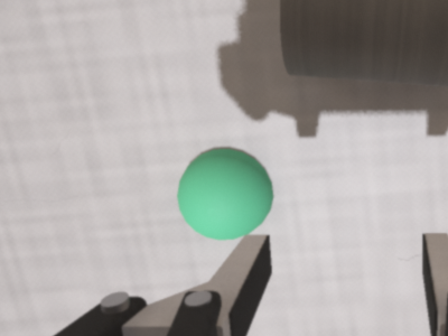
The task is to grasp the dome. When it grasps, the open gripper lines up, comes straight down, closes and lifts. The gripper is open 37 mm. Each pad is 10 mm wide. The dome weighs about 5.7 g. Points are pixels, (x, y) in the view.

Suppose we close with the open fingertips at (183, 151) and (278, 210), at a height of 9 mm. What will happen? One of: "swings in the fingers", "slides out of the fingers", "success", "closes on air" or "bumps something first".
slides out of the fingers
